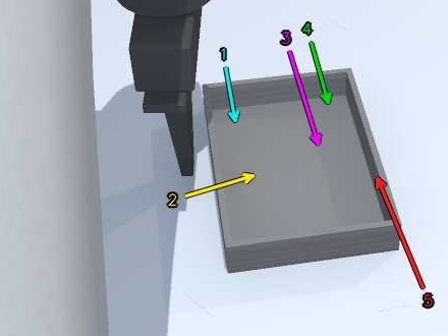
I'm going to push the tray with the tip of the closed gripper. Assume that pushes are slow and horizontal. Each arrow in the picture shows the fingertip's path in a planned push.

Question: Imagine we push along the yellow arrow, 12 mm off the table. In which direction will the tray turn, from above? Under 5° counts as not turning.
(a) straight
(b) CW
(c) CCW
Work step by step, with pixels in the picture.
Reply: The push goes from [186, 195] to [252, 176].
In the picture, it goes mostly right.
The center of mass is at [294, 167]. Projected to the push's height, it's at [294, 162].
The push's line passes through the center of mass.
Pushing right, through the center of mass, slides it with almost no turn.
Answer: a
